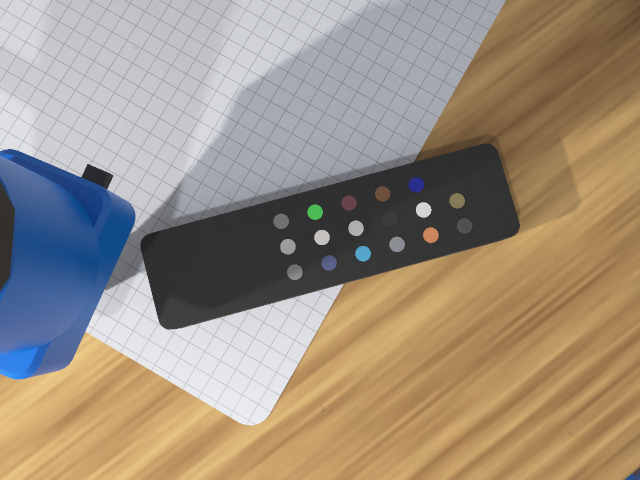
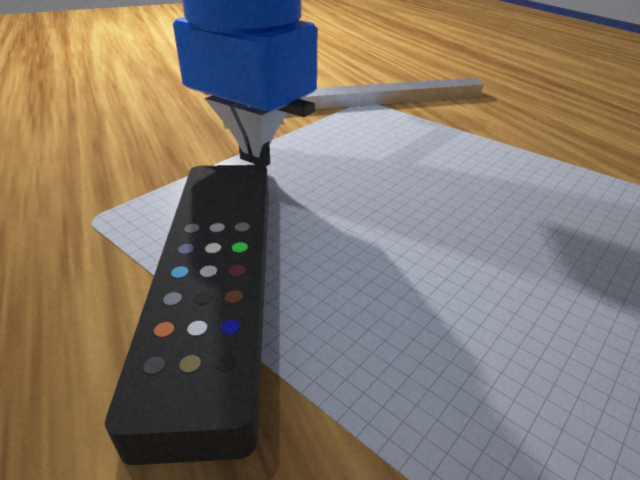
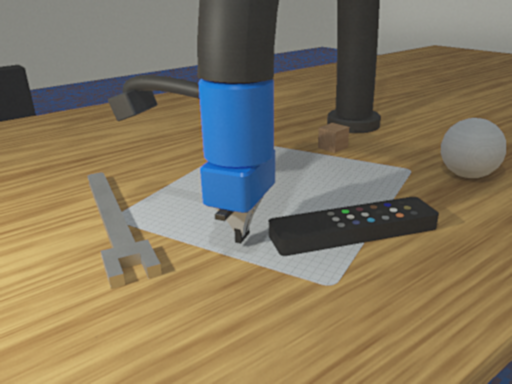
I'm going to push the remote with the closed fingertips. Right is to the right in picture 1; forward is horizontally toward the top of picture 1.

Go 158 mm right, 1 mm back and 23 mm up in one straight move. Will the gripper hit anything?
Yes.
